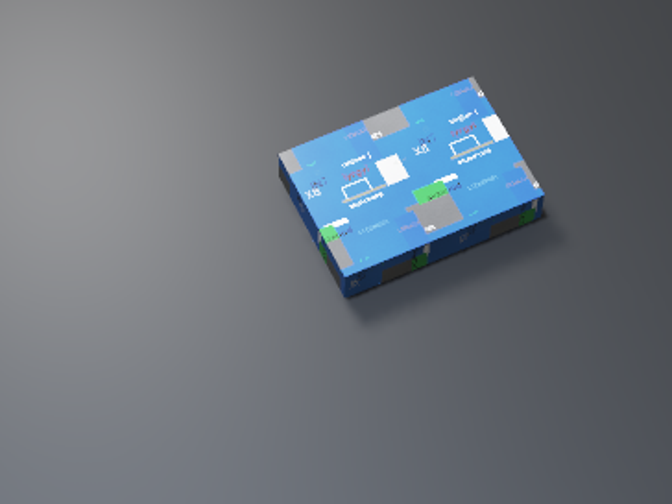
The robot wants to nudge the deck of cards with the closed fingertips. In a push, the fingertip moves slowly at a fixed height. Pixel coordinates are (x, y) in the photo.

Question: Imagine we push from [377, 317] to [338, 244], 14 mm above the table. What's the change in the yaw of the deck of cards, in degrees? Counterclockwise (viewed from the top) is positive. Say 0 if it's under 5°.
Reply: -17

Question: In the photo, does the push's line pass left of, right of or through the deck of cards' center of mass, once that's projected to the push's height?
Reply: Left of it

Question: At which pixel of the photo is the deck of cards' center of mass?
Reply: [409, 185]

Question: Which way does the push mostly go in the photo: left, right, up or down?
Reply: up
